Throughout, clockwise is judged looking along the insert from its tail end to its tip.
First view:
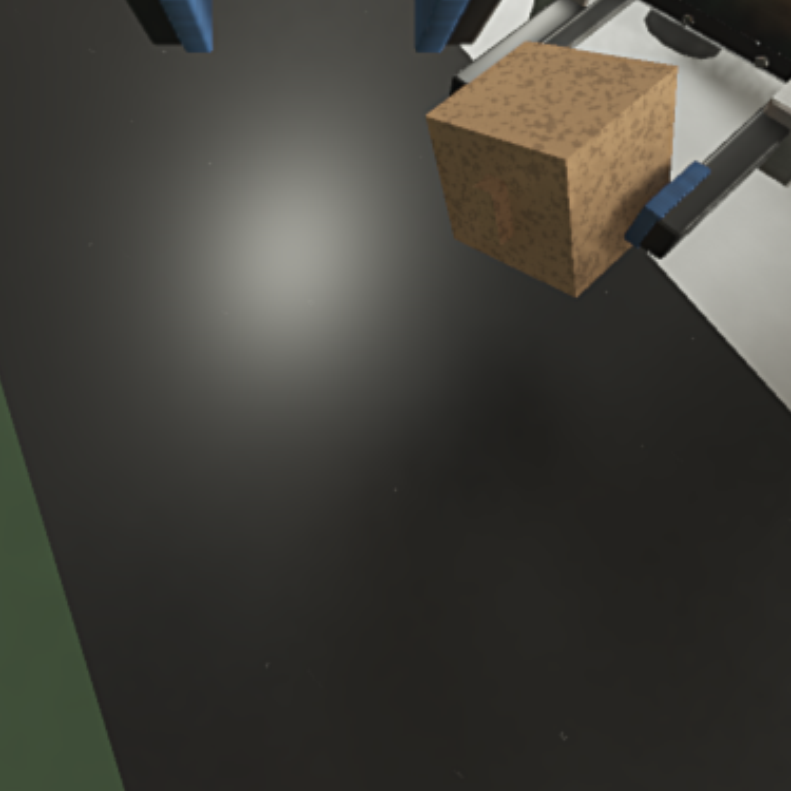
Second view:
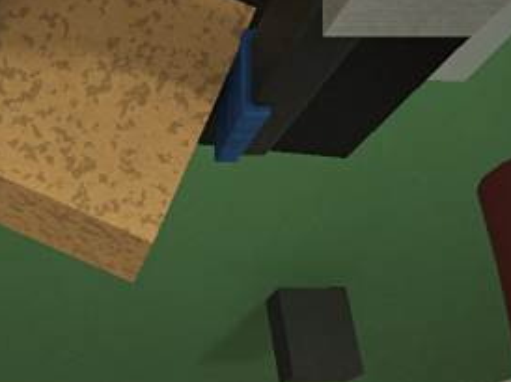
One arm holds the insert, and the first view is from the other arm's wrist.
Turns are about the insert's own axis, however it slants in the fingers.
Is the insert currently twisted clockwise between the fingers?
yes
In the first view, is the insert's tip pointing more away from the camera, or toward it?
toward
